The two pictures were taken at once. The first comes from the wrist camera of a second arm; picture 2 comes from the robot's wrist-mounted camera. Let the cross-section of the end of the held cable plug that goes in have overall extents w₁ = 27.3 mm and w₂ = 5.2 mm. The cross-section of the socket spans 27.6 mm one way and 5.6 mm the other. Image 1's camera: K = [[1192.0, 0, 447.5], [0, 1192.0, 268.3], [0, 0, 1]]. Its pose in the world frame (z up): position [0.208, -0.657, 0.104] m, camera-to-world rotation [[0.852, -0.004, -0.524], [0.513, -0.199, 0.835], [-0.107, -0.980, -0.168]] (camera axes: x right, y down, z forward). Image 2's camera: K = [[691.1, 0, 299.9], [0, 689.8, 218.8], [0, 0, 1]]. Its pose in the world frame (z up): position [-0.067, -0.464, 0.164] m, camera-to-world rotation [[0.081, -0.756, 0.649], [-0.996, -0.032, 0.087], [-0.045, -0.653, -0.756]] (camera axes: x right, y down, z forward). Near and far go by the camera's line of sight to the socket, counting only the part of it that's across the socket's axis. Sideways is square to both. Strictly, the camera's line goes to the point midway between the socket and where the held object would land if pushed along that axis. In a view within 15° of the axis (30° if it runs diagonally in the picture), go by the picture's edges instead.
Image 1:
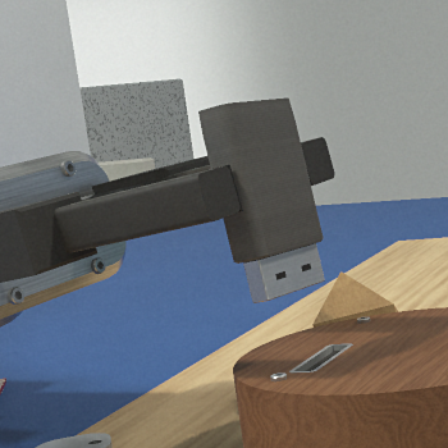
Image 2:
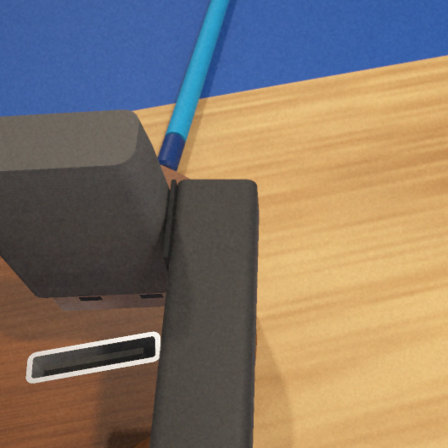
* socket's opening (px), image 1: [322, 357]
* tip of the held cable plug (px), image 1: [290, 292]
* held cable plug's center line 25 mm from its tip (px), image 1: [267, 199]
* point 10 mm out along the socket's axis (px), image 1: [317, 322]
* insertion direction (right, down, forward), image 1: [0.11, 0.98, 0.17]
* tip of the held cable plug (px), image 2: [129, 296]
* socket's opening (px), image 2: [94, 357]
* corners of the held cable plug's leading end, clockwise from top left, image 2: [66, 288], [197, 282], [195, 305], [61, 311]
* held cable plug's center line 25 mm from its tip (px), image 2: [90, 232]
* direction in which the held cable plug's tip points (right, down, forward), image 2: [0.07, 0.54, 0.84]
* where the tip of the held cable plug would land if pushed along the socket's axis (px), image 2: [151, 350]
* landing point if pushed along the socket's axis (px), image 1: [300, 370]
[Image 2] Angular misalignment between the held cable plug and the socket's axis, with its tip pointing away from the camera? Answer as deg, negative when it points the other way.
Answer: 6
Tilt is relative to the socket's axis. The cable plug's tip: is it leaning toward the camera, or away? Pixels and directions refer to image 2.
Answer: away
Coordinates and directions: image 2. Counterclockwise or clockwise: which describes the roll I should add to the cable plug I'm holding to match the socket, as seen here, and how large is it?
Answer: Counterclockwise, 10°.
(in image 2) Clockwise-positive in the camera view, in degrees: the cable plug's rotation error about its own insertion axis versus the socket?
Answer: 10°
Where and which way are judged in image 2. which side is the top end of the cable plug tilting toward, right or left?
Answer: left
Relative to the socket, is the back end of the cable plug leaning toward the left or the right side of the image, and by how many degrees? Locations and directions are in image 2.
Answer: Toward the left side, 5 degrees
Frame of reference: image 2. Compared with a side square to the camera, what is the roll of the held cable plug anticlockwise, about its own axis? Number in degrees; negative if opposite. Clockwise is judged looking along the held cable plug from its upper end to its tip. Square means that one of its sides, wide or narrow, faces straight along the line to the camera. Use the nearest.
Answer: -34
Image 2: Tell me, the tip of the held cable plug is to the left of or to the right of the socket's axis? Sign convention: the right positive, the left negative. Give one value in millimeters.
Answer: 11.8
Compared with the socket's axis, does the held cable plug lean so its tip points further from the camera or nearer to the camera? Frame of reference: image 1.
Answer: nearer
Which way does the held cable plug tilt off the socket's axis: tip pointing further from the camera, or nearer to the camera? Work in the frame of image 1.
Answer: nearer
